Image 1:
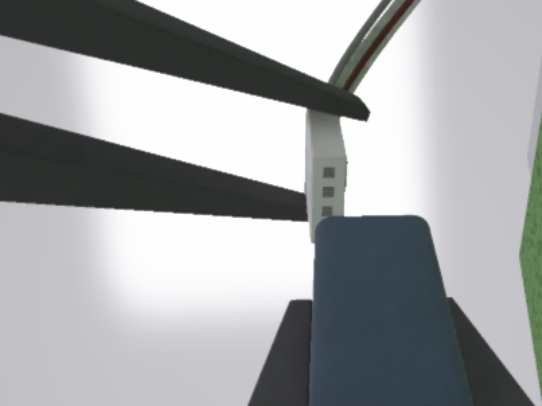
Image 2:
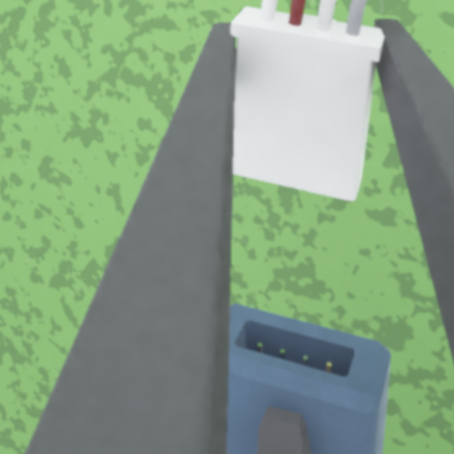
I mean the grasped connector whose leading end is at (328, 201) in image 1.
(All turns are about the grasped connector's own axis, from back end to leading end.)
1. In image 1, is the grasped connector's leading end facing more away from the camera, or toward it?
toward
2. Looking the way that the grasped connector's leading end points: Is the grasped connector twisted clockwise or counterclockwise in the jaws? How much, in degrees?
16.5 deg clockwise
